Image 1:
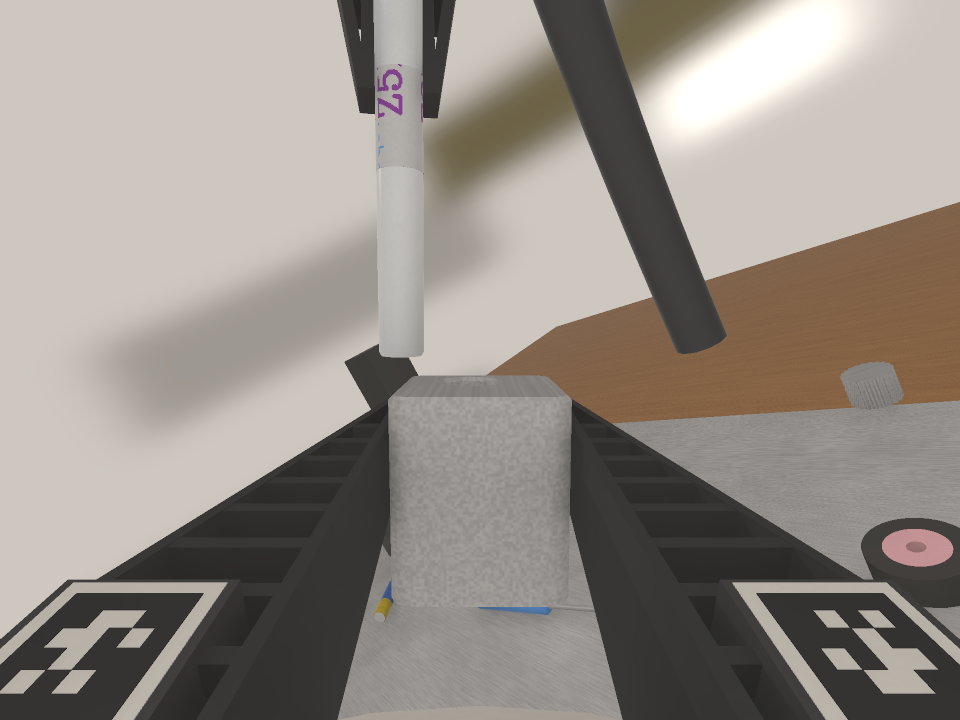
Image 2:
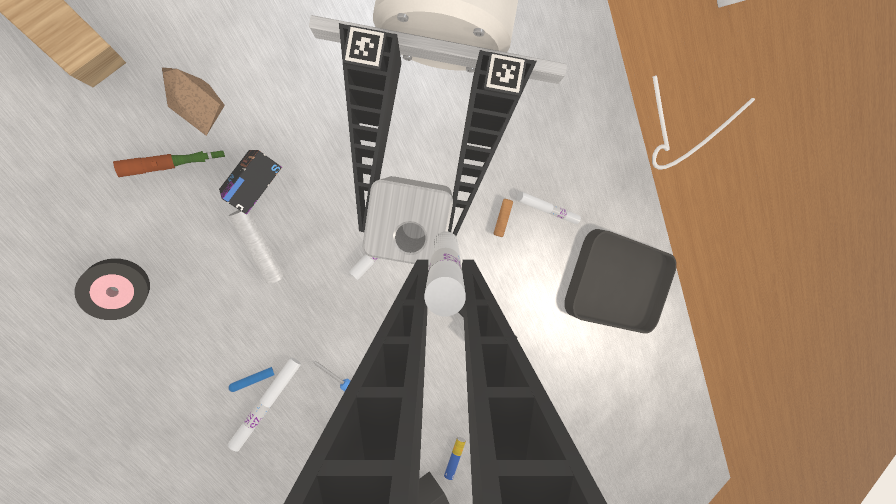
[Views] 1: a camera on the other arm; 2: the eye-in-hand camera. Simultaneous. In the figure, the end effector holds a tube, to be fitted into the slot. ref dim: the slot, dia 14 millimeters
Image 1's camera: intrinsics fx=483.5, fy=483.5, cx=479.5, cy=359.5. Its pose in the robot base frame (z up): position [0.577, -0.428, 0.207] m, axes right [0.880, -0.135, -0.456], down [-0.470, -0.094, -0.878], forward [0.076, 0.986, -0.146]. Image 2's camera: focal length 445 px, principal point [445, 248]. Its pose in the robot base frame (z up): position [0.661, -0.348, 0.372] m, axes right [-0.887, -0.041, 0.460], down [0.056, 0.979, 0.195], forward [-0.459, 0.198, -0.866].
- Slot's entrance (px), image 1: [470, 381]
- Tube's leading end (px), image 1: [401, 355]
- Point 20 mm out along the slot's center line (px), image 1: [470, 298]
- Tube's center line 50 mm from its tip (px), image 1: [399, 137]
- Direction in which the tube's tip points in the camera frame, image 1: [-0.01, 0.99, 0.11]
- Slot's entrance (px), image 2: [410, 238]
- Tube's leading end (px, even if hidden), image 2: [445, 242]
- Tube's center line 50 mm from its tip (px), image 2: [445, 267]
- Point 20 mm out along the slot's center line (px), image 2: [406, 246]
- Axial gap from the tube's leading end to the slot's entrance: 6.5 mm
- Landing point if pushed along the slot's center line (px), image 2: [445, 240]
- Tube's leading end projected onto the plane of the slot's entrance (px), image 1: [402, 382]
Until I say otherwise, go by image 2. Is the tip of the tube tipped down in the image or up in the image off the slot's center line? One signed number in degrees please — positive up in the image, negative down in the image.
-1
